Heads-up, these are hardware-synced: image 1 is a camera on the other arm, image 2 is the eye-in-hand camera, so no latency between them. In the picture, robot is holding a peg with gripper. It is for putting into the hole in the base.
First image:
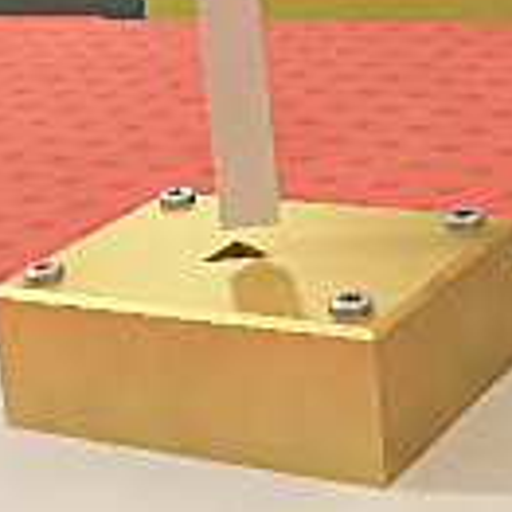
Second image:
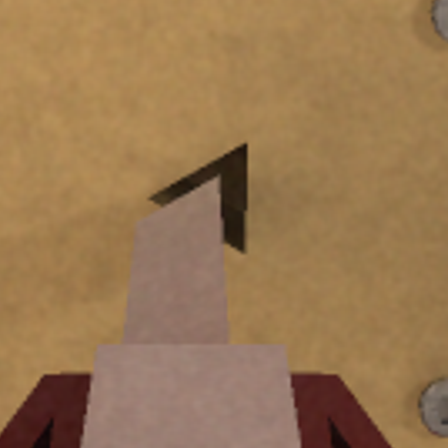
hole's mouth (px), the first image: (237, 252)
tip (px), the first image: (250, 223)
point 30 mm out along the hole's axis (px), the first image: (214, 28)
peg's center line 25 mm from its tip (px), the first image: (230, 34)
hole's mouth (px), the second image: (213, 198)
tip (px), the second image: (191, 222)
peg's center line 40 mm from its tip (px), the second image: (191, 380)
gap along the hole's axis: 0.37 cm
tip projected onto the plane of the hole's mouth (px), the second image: (192, 214)
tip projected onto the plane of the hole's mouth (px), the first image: (253, 250)
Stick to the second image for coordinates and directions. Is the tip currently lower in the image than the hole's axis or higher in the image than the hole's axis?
lower
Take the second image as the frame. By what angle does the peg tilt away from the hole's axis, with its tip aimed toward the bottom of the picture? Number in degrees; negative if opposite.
-3
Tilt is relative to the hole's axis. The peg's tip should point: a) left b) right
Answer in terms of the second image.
b
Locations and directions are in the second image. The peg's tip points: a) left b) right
a
